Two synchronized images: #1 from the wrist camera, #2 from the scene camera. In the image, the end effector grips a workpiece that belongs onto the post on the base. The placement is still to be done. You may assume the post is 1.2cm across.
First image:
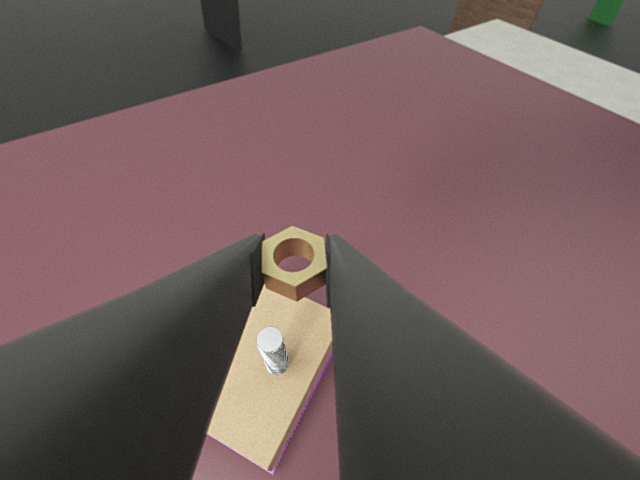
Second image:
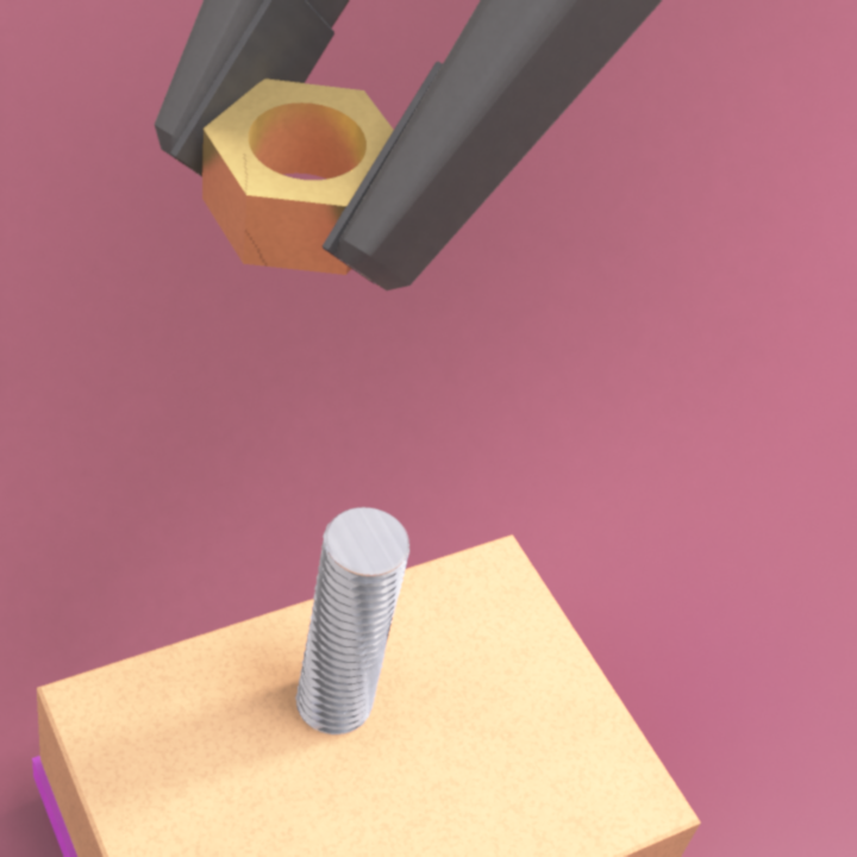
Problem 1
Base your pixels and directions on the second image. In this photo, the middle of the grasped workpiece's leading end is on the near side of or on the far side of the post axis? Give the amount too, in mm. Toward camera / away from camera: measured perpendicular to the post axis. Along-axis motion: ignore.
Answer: 2.8 mm to the far side

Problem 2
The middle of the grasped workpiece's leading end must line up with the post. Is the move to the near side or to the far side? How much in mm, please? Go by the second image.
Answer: 2.8 mm to the near side

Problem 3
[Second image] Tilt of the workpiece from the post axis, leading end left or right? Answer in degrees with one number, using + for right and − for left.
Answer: 1

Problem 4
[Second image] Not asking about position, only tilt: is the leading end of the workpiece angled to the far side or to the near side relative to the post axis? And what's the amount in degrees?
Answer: 3° to the far side

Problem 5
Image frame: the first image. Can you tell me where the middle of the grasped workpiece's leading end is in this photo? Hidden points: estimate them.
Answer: [295, 271]

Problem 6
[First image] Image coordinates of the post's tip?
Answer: [269, 338]

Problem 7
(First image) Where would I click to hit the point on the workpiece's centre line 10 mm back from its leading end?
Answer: [293, 254]

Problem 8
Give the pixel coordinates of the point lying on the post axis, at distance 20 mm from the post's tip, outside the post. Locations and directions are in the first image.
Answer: [263, 322]

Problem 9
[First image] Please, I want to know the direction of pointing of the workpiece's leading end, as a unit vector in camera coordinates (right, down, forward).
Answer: [0.00, 0.59, 0.81]

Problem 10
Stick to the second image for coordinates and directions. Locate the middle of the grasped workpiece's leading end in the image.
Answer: [301, 211]

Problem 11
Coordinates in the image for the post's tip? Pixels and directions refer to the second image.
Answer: [367, 539]

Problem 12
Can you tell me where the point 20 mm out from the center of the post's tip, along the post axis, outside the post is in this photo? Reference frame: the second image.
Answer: [387, 441]

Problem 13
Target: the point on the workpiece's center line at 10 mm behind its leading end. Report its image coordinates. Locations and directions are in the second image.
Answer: [307, 142]

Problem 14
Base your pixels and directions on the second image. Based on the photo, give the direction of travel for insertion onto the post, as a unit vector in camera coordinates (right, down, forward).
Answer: [-0.16, 0.67, 0.72]

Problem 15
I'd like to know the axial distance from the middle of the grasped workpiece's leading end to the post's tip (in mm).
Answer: 52.3

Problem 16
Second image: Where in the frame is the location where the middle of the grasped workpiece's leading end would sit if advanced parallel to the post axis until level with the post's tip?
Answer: [265, 506]

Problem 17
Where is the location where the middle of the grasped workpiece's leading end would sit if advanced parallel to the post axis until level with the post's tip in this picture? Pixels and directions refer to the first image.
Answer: [301, 327]

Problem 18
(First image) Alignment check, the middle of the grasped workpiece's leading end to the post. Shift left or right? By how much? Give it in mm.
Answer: 14.7 mm left

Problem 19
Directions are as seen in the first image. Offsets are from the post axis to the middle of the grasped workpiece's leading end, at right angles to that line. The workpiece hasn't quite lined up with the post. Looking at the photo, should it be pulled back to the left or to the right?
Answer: It should be pulled back to the left.
